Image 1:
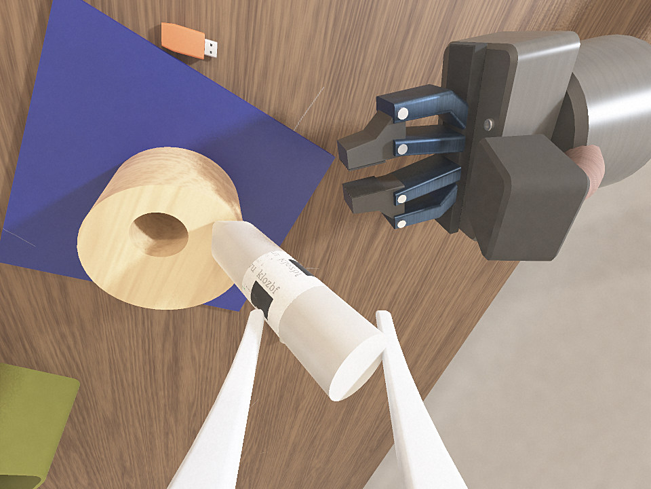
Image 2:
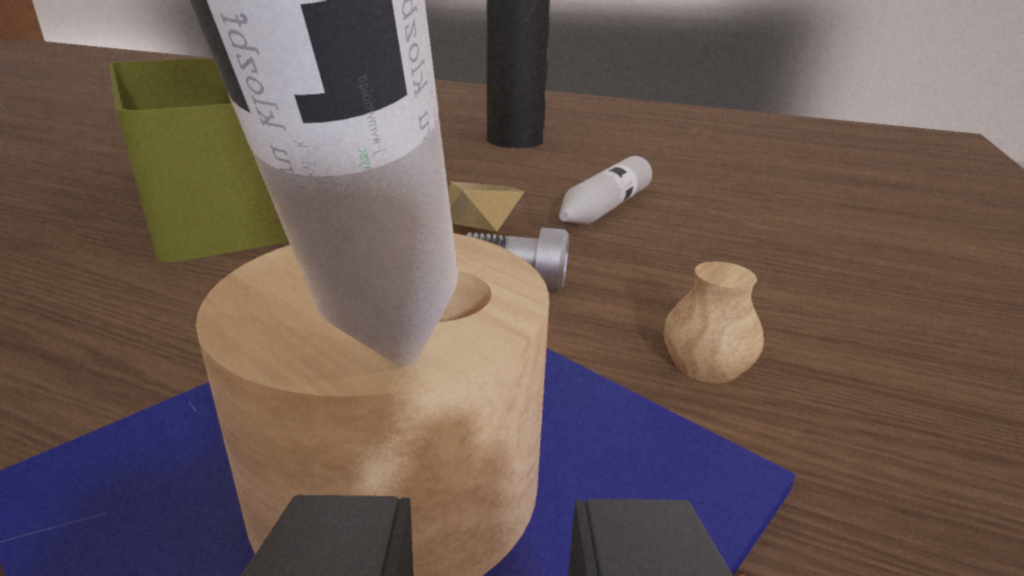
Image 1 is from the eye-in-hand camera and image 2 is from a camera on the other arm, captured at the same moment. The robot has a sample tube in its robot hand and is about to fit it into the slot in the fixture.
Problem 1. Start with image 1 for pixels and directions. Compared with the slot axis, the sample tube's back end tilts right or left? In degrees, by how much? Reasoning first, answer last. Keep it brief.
Tip at (218, 226)
50 mm back along its center line: (263, 270)
If it were straight, that would be at (221, 285)
The difference has a component of 40.0 px right
At about 2.35 px/mm, that's 40.0 / 2.35 = 17.0 mm
Its back end leans asin(17.0 / 50) = 20° that way, so its tip points left
Answer: Right, 20°

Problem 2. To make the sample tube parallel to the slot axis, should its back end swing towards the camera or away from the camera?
Away

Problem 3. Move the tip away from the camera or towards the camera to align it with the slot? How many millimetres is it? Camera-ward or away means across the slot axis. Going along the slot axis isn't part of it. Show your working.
Image 1: tip at (218, 226), slot at (159, 235)
Image 2: tip at (405, 353), slot at (435, 293)
Let g be the gap along the axis, d the offset away from image 1's camera, and s the offset to the right in image 1
s ≈ 28.4 mm
In image 1 it looks -11.5 mm out along the axis: 0.54 g + 0.84 d - 0.12 s = -11.5
In image 2 it looks -12.1 mm out along the axis: 0.88 g + 0.26 d - 0.39 s = -12.1
Solving: g = 2.1 mm, d = -11.0 mm
Answer: Away, 11.0 mm
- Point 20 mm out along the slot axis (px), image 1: (154, 257)
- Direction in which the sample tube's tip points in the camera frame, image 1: [-0.63, -0.44, 0.64]
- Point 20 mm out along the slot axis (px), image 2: (433, 218)
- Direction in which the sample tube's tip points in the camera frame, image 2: [0.02, 0.66, 0.75]
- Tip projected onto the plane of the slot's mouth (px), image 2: (405, 362)
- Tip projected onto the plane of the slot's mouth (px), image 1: (218, 224)
